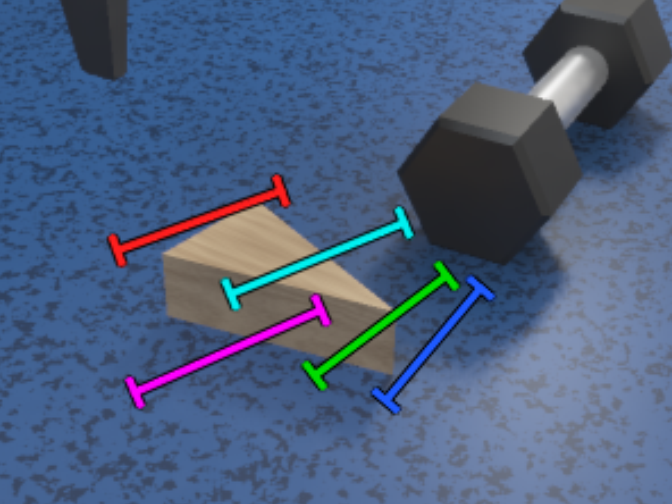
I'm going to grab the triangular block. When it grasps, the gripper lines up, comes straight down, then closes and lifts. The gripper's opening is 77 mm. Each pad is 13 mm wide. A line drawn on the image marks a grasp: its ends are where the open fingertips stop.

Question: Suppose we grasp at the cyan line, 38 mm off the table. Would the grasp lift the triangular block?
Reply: No
